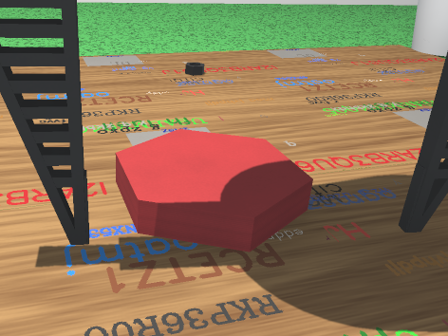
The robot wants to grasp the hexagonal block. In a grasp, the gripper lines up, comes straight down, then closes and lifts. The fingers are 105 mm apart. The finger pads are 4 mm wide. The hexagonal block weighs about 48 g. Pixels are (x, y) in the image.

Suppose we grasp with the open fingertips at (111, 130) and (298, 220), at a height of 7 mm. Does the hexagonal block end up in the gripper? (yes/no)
yes
